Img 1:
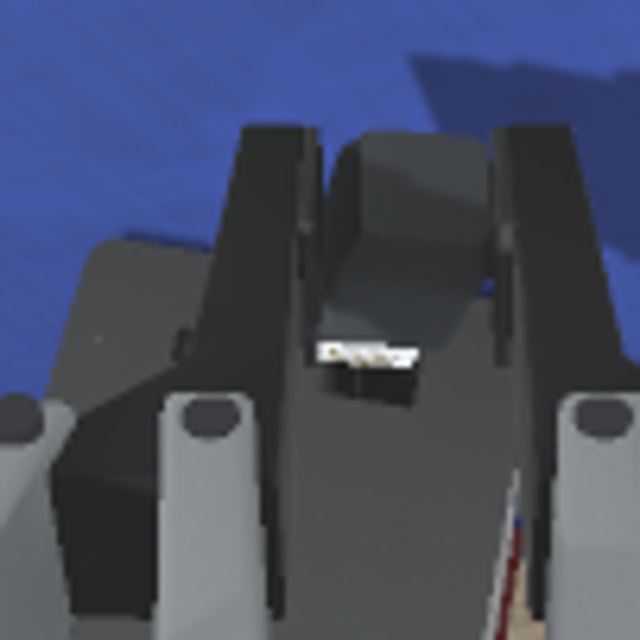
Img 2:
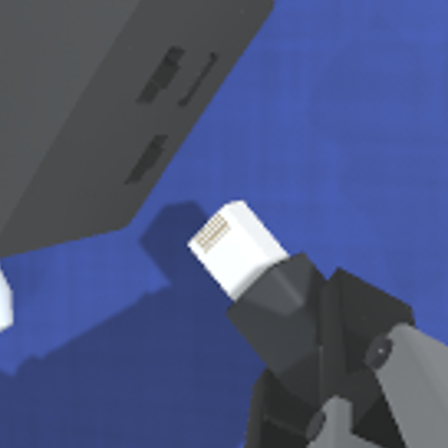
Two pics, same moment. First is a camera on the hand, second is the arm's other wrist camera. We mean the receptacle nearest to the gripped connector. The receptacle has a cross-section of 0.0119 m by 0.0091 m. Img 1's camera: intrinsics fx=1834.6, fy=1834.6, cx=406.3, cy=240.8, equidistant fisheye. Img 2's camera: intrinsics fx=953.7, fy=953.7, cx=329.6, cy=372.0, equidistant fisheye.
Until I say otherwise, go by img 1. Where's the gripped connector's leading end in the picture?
[359, 337]
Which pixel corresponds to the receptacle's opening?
[370, 376]
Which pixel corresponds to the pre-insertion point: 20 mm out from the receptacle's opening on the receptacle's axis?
[366, 300]
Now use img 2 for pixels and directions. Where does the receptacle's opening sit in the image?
[146, 159]
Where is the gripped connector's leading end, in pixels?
[214, 221]
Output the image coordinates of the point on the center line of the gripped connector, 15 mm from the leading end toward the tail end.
[263, 281]
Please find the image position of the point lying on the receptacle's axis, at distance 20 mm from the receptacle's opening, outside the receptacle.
[223, 218]
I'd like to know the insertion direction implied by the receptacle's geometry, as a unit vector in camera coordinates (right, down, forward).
[-0.78, -0.62, 0.05]
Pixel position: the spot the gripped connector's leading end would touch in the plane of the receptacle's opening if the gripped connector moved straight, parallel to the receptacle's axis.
[136, 160]
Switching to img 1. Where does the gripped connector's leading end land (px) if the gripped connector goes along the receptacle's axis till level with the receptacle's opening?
[364, 410]
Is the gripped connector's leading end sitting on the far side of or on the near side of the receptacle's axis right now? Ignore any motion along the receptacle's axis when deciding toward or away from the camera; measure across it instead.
near side
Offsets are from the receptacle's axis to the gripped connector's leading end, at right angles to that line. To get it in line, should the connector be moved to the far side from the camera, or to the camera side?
To the far side from the camera, 4.6 mm.
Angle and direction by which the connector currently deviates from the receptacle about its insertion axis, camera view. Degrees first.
10° counterclockwise
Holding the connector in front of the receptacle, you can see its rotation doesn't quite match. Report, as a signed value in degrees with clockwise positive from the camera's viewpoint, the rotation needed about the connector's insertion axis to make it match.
+10 degrees
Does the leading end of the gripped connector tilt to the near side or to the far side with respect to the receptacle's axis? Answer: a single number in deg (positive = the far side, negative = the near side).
6
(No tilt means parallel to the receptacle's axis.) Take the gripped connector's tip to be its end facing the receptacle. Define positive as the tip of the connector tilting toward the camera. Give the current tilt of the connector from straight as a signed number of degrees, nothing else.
-6
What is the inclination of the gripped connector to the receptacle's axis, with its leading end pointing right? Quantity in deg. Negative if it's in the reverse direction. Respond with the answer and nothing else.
-10
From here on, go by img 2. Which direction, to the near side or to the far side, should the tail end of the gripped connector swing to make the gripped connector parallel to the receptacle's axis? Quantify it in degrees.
0°
